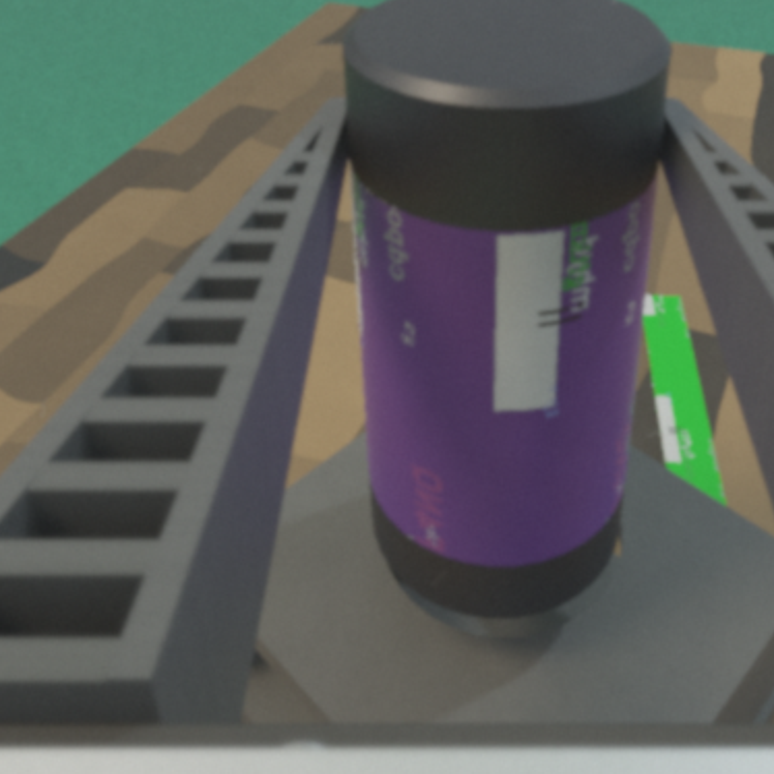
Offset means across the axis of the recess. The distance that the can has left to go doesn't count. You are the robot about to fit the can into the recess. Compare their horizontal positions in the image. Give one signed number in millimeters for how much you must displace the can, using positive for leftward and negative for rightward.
-1 mm
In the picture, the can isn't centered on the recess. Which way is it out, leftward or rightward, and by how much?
Leftward, 1 mm
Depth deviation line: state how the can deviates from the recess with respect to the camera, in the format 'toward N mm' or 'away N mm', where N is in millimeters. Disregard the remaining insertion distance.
toward 8 mm
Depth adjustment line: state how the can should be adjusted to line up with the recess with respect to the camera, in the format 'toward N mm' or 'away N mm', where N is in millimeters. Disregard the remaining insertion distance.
away 8 mm
